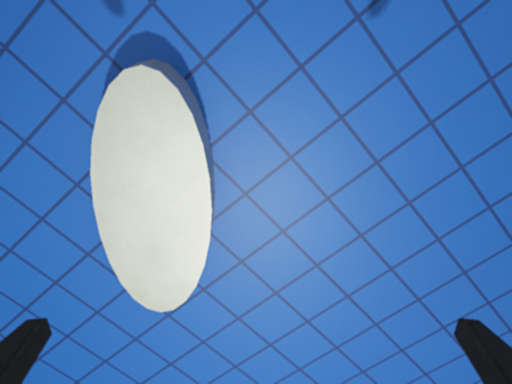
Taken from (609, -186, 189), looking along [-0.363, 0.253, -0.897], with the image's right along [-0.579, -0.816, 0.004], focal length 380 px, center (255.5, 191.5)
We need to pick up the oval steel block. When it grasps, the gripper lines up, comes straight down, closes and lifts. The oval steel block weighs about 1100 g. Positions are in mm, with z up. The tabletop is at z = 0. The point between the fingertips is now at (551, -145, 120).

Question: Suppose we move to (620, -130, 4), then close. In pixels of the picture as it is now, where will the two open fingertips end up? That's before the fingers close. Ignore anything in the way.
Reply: (33, 60) and (249, 61)

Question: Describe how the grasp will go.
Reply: It slips out as the fingers close.

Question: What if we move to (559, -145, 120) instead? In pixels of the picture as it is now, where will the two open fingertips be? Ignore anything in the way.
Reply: (23, 304) and (441, 304)

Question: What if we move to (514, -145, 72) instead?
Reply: (181, 289) and (434, 290)
